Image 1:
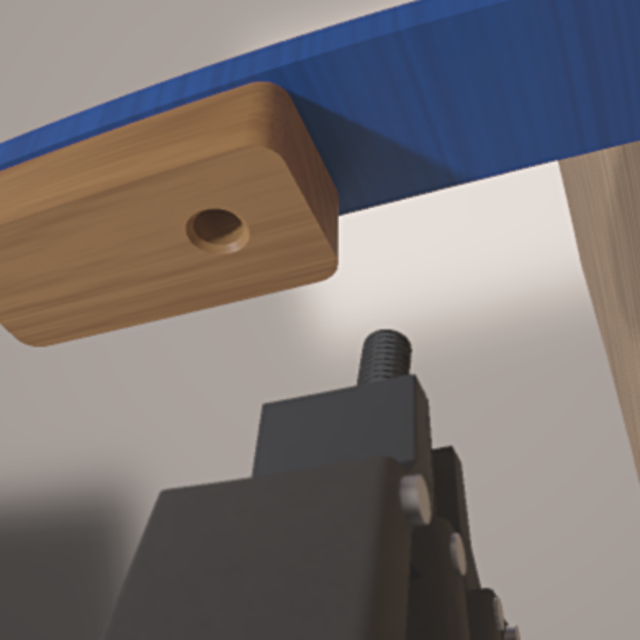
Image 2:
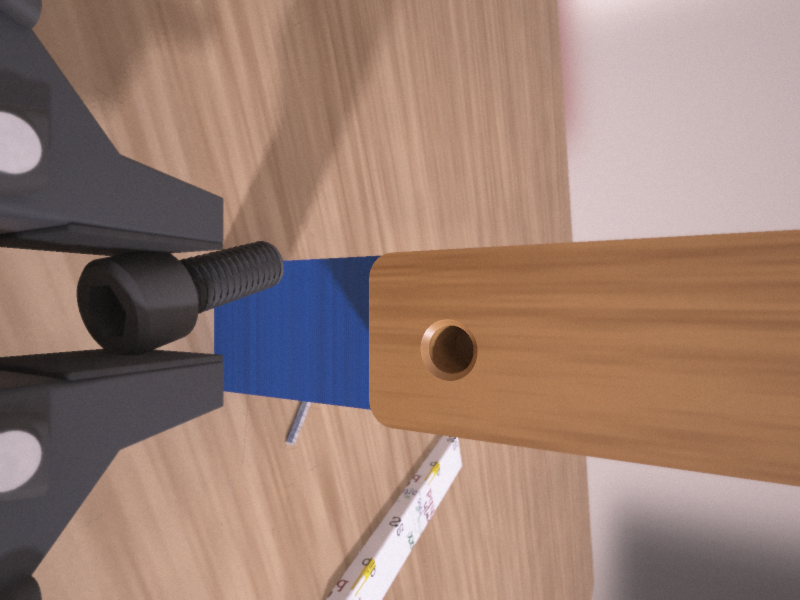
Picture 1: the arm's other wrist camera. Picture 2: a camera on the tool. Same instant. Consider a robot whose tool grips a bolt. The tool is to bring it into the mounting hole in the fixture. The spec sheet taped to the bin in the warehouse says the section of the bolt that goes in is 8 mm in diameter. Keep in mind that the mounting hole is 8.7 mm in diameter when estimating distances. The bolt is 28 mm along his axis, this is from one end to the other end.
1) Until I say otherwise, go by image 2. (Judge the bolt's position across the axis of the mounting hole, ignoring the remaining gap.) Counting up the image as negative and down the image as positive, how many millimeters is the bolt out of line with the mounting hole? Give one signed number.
-15.4 mm

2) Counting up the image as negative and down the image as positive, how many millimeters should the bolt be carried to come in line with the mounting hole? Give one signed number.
+15.4 mm

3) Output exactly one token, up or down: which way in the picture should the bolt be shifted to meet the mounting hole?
down

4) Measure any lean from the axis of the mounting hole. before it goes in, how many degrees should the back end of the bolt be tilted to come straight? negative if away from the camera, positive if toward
-2°

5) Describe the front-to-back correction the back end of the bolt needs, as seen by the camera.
Leaning away from the camera

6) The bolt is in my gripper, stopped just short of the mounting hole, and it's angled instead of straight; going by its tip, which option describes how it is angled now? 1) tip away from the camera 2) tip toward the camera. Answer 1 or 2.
1

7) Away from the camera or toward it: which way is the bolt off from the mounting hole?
away

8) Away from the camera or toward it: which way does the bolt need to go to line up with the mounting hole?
toward

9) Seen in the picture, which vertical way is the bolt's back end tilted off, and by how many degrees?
Down, 15°

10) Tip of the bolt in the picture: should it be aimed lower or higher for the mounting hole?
lower

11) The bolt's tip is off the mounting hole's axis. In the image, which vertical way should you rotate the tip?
Down
